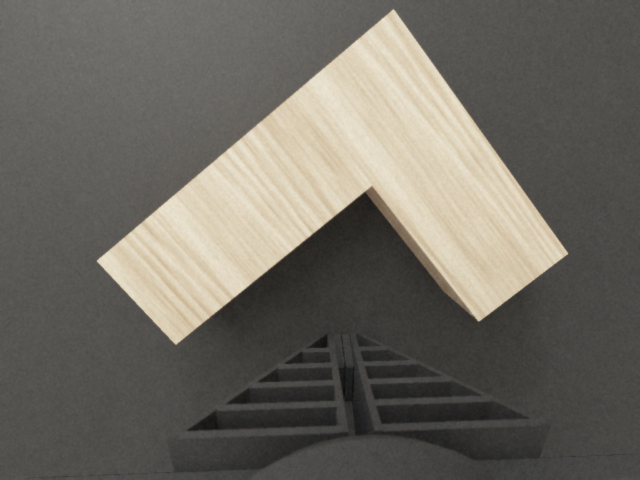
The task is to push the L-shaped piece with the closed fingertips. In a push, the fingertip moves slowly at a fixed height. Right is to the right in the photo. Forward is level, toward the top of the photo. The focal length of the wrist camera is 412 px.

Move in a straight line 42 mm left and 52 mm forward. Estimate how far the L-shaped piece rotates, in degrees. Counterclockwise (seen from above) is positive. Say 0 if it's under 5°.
-37

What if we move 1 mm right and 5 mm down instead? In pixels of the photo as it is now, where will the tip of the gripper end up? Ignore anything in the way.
(343, 344)

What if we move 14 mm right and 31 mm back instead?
(381, 439)

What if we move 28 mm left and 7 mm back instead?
(251, 375)
